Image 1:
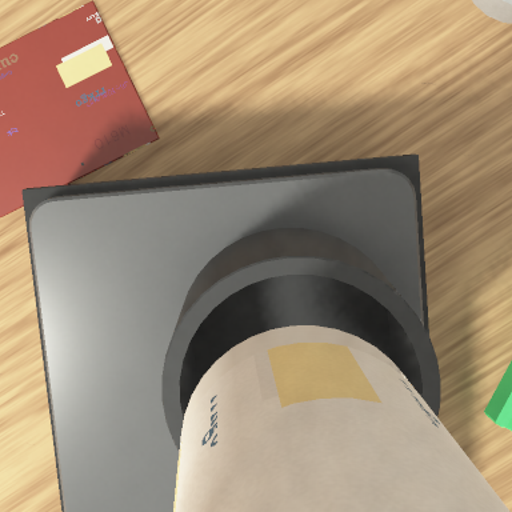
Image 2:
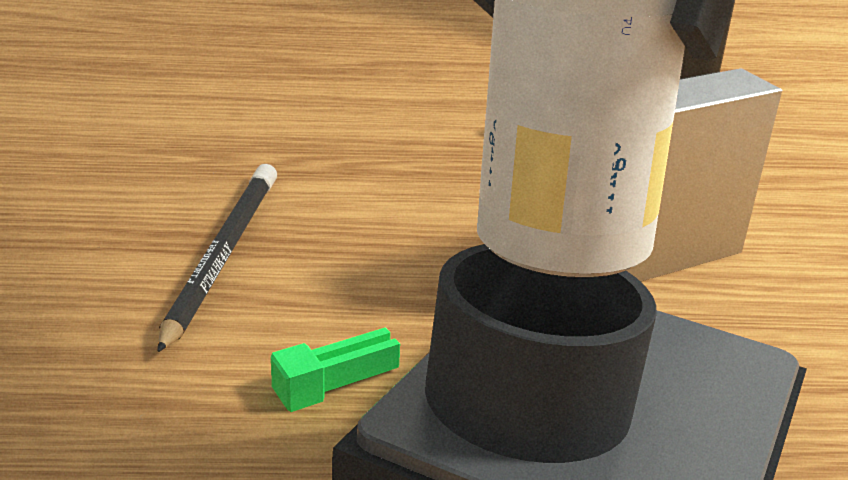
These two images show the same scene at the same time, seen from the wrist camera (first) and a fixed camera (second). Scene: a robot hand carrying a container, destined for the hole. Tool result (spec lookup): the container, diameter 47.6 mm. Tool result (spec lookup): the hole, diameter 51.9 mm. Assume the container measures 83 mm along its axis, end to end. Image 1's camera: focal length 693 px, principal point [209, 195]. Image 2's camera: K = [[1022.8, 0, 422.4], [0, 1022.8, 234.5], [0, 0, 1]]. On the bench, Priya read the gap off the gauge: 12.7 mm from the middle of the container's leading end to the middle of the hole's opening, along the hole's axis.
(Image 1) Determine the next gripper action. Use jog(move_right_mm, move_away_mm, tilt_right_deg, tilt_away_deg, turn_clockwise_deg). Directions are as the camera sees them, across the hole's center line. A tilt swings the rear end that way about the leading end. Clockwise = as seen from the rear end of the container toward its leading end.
jog(1.2, -4.3, -3, 0, 0)
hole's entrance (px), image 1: [299, 392]
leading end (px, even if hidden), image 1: [301, 440]
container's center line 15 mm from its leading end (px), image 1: [312, 478]
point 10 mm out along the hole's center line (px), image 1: [303, 412]
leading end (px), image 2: [563, 241]
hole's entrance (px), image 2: [547, 287]
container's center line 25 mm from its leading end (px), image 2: [573, 154]
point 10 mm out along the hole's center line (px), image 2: [553, 255]
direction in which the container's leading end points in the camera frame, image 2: [-0.05, 0.91, 0.40]
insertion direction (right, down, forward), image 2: [-0.11, 0.90, 0.41]
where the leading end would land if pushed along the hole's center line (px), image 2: [555, 282]
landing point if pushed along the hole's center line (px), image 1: [297, 412]

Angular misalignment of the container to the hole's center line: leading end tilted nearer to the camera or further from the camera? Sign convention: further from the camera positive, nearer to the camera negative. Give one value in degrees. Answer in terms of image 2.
0

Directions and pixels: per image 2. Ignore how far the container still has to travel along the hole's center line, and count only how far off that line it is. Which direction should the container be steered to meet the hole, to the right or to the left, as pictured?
It should be steered to the left.
